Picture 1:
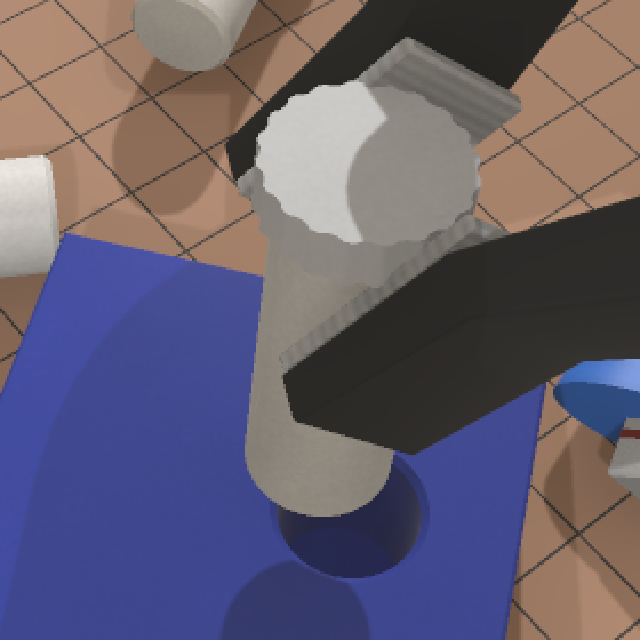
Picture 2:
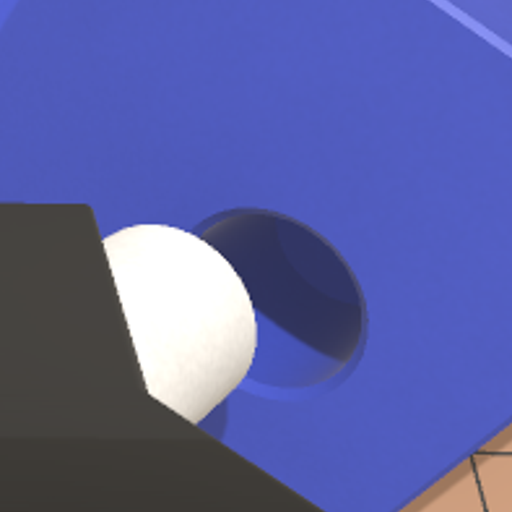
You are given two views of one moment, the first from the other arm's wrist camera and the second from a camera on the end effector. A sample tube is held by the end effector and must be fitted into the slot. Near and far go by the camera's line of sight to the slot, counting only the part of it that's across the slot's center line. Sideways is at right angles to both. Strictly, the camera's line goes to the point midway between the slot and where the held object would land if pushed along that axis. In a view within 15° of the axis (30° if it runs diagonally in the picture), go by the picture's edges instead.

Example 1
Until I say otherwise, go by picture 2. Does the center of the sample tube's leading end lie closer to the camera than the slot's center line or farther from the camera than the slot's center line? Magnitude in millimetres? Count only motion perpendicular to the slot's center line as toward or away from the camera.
farther, 1.0 mm
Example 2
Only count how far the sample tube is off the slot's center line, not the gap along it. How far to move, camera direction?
1.0 mm toward the camera.
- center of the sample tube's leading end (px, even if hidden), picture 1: (317, 457)
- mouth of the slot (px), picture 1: (349, 508)
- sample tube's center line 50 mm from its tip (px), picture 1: (363, 190)
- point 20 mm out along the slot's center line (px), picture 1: (364, 431)
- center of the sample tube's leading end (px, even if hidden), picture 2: (167, 313)
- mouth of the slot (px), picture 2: (262, 306)
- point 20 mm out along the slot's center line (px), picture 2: (163, 389)
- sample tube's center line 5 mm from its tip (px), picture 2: (143, 331)
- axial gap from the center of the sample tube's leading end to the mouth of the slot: 11.3 mm
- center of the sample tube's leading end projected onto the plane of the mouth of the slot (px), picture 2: (222, 272)
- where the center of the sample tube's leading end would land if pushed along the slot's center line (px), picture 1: (311, 500)
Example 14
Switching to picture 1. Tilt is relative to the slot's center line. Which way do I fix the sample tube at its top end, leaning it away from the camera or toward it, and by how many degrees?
Toward the camera, 4°
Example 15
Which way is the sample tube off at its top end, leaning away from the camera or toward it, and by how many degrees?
Away from the camera, 4°
